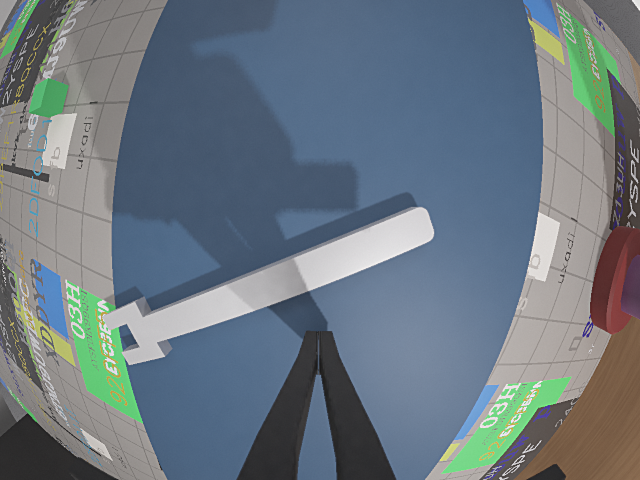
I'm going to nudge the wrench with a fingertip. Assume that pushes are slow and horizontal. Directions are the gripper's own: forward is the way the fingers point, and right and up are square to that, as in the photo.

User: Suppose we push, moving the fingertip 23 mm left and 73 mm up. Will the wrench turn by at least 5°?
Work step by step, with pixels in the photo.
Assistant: The push goes from [318, 340] to [264, 175].
In the photo, it goes mostly up.
The center of mass is at [221, 302].
The push's line passes right of the center of mass.
Pushing up, right of the center of mass, turns it counterclockwise.
Answer: Yes

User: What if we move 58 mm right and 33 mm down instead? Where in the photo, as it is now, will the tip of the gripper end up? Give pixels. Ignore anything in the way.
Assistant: [424, 386]
